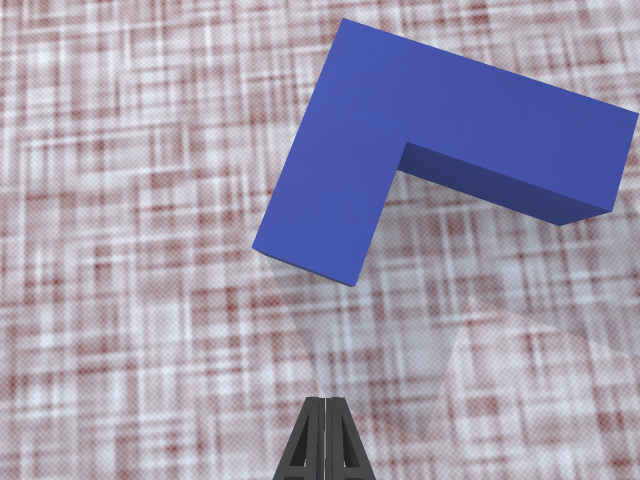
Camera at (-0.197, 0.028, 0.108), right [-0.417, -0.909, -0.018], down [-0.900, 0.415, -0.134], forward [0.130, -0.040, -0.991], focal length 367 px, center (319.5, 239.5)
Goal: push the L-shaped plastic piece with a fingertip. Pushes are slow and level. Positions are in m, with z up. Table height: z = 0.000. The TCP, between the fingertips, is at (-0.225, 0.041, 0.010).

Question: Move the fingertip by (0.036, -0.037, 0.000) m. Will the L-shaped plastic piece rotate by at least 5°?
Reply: No.
